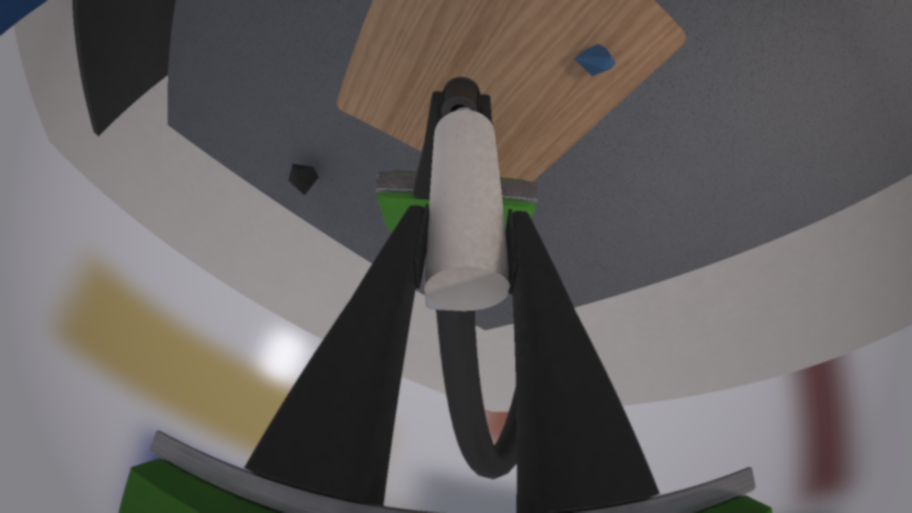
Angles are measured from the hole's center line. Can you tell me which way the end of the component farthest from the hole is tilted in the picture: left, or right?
Right
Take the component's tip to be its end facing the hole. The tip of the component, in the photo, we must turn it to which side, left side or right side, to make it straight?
right
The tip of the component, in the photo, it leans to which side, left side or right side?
left
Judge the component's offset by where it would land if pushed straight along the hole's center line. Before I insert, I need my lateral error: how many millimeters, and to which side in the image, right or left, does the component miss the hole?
2.7 mm, right
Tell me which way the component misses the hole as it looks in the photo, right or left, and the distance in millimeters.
Right, 2.7 millimeters
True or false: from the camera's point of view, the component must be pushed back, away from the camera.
True
